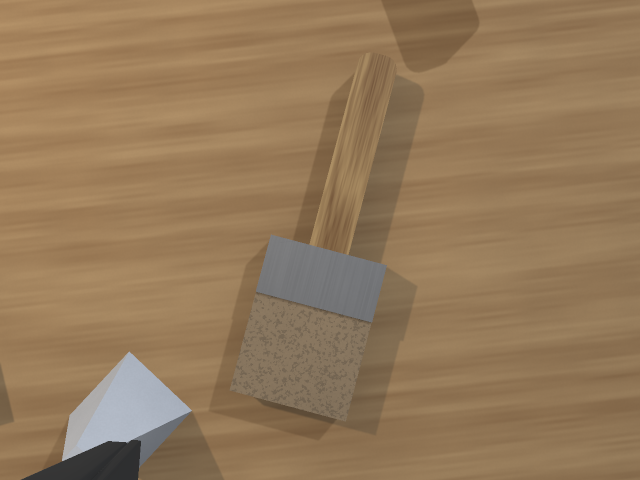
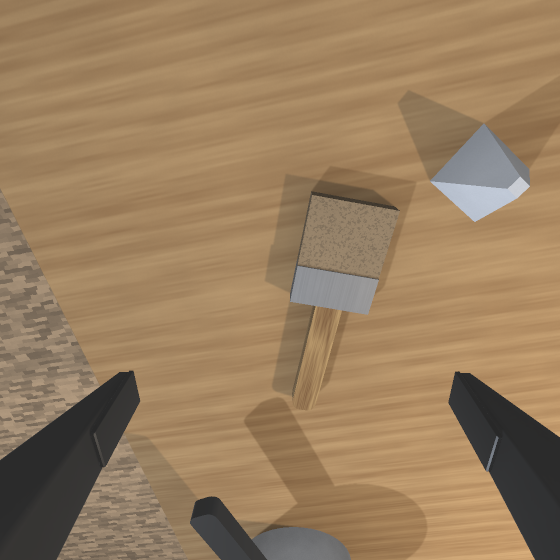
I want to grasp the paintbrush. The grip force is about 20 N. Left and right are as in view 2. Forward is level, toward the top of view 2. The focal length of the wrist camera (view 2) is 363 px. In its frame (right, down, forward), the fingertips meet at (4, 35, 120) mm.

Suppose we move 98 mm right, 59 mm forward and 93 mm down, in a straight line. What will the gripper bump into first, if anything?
Nothing

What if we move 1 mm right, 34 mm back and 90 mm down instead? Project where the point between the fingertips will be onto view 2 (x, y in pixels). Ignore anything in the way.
(292, 329)

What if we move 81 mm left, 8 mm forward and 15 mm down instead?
(72, 338)

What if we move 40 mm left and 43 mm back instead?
(186, 473)
